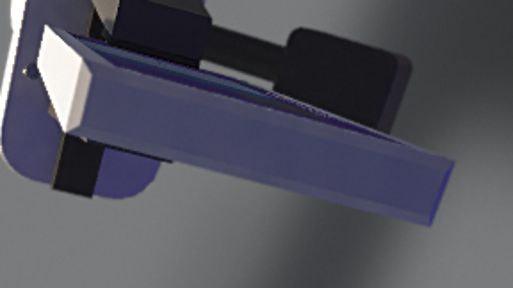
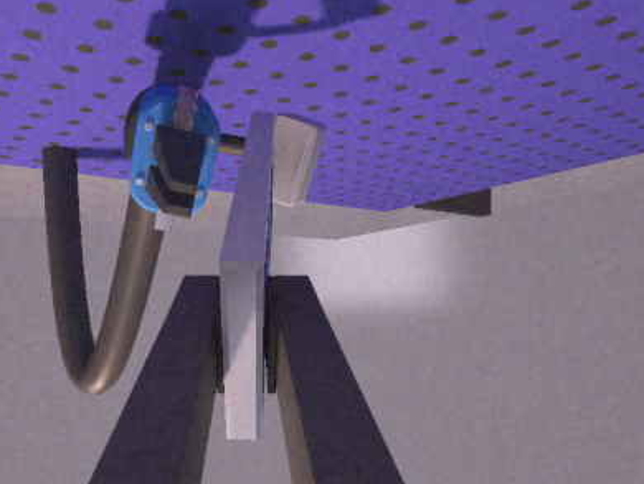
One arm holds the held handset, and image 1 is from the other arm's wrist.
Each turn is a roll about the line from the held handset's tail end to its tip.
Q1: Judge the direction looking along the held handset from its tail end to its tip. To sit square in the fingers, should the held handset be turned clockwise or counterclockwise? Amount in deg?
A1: 1° clockwise
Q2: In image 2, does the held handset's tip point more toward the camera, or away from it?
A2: Away
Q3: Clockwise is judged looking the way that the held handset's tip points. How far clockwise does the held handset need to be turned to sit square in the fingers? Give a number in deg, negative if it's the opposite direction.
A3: 1
